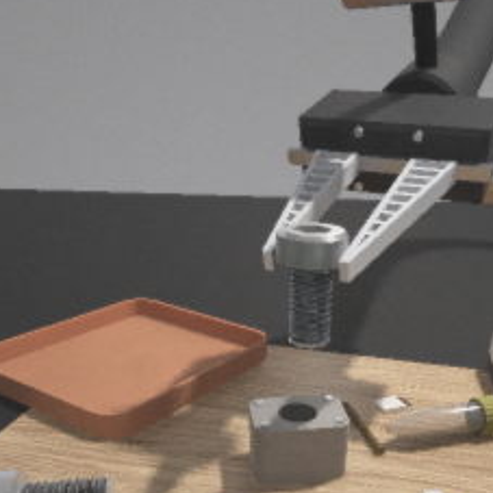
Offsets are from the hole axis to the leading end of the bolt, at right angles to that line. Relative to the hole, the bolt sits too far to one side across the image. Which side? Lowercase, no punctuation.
right

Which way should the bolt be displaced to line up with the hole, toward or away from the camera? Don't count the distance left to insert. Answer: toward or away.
away

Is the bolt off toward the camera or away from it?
toward
